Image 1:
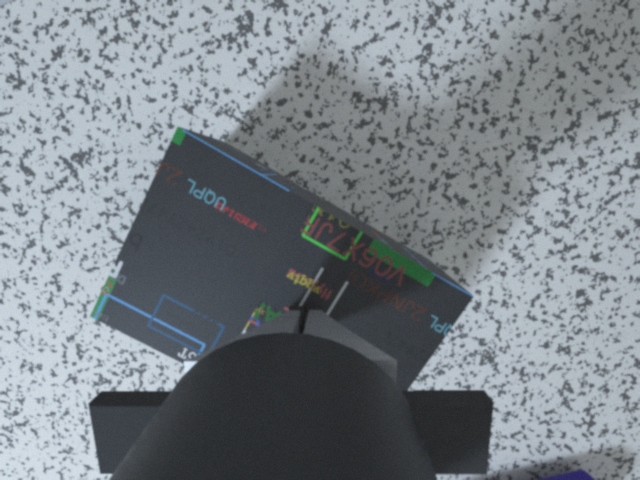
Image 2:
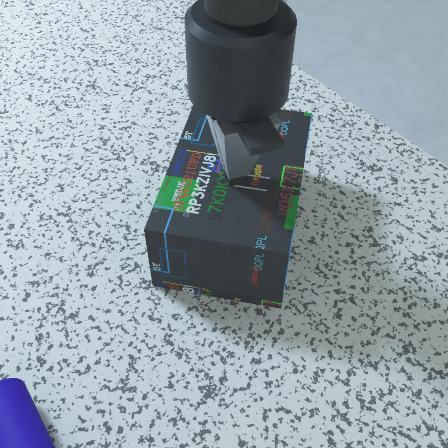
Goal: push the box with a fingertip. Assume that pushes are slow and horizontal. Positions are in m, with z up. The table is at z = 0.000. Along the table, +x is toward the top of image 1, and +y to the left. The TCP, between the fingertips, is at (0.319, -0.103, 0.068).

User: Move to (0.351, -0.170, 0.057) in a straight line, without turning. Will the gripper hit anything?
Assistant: Yes
